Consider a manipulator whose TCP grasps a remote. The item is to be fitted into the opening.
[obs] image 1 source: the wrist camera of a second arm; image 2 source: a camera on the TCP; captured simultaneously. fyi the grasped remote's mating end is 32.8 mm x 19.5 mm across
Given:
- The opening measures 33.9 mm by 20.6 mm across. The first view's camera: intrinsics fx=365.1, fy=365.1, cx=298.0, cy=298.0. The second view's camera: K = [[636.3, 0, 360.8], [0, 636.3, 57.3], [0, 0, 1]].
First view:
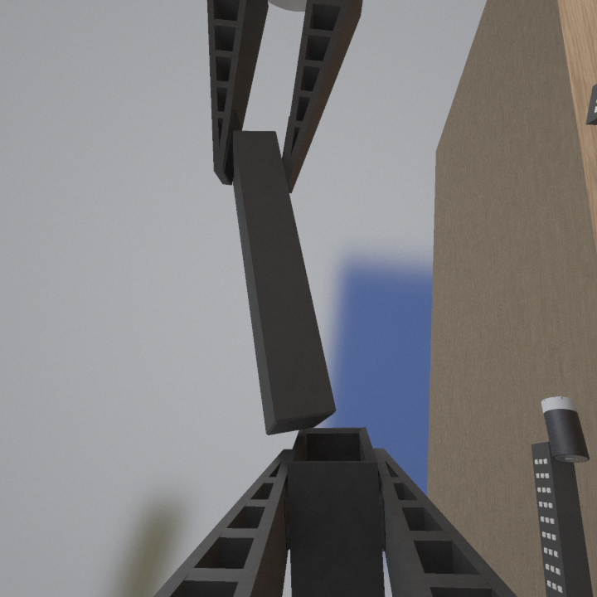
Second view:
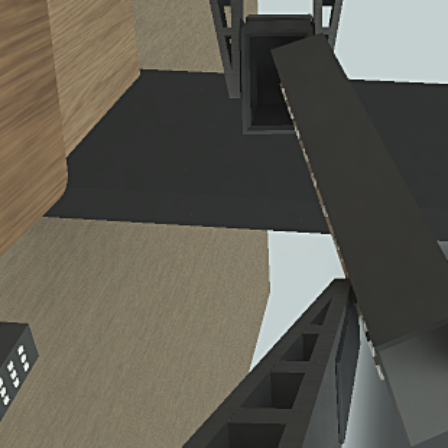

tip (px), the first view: (298, 425)
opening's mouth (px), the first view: (332, 442)
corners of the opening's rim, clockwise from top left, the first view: (306, 429), (359, 429), (366, 459), (297, 459)
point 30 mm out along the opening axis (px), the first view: (328, 355)
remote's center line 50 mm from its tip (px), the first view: (276, 297)
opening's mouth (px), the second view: (277, 81)
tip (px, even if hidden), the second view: (308, 78)
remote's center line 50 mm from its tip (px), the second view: (341, 156)
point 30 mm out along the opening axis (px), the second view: (275, 96)
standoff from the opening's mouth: 6.4 mm
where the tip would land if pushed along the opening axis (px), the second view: (308, 75)
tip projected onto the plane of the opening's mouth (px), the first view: (298, 444)
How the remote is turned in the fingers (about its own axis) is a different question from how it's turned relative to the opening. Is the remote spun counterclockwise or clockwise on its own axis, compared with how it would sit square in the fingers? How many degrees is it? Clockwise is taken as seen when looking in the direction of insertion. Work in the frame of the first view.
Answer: counterclockwise, 9°
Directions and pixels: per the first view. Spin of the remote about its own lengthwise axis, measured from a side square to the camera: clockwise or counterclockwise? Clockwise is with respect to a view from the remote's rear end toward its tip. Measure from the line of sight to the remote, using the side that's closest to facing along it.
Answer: counterclockwise
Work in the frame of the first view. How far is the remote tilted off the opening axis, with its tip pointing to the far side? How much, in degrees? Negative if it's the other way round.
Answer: -20
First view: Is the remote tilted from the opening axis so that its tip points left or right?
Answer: right
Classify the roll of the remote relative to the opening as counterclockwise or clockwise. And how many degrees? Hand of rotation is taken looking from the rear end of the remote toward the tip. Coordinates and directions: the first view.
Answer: counterclockwise, 17°
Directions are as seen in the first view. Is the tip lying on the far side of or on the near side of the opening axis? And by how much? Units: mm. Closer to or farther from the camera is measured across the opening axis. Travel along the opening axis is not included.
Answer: near side, 1.4 mm
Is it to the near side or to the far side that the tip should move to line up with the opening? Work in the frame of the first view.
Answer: far side
